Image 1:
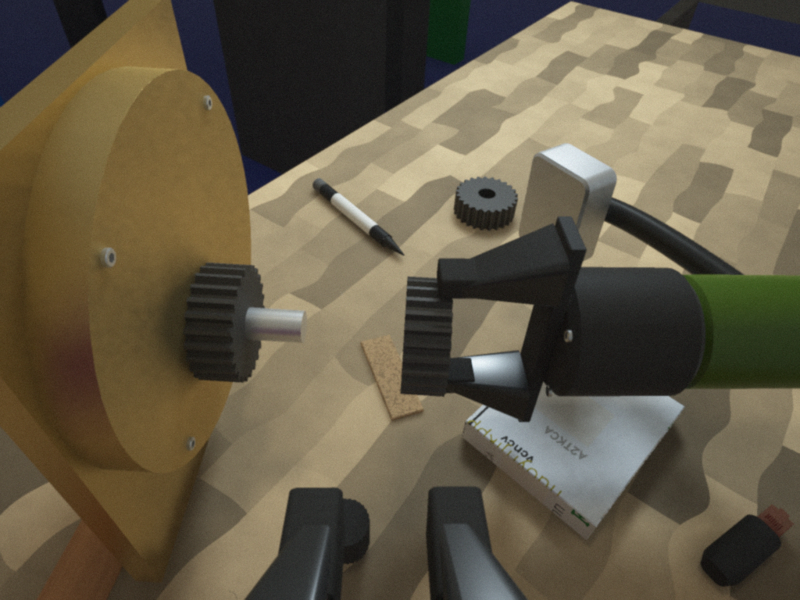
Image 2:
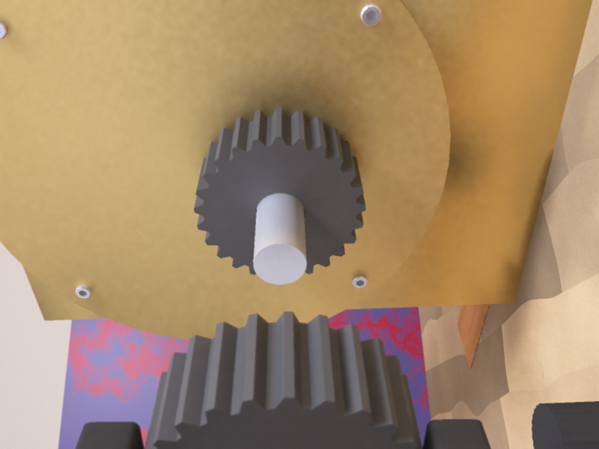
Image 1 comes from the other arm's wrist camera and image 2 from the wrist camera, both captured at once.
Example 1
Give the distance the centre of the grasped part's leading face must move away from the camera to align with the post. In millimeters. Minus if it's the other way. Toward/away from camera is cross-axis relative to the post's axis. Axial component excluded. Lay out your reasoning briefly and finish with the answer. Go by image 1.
Image 1: leading end at (403, 334), post at (304, 326)
Image 2: leading end at (283, 401), post at (280, 264)
Let g be the gap along the axis, d the offset away from image 1's camera, and s the offset downward in image 1
s ≈ 0.7 mm
In image 1 it looks 41.7 mm out along the axis: 0.98 g + 0.18 d = 41.7
In image 2 it looks 0.9 mm across the axis (right is positive): 0.71 d + 0.7 s = 0.9
Solving: g = 42.4 mm, d = 0.6 mm
Answer: -0.6
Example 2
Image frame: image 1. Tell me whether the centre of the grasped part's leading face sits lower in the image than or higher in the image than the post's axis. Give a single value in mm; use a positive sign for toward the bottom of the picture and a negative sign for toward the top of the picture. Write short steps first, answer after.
Leading end at (403, 334), post at (304, 326)
Gap along the axis ≈ 42.2 mm
Pushed straight on, it lands at (304, 328)
Its miss has a component of 1.7 px toward the bottom of the picture
Scale that way ≈ 2.37 px/mm
Offset = 1.7 / 2.37 = 0.7 mm
Answer: 0.7
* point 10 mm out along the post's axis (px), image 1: (327, 328)
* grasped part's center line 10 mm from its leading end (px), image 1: (427, 336)
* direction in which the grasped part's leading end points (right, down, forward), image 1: [-1.00, -0.06, 0.01]
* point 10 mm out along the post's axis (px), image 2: (279, 291)
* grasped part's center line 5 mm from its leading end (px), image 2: (283, 422)
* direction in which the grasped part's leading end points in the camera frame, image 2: [-0.02, -0.59, 0.81]
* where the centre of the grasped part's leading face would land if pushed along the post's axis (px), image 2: (283, 265)
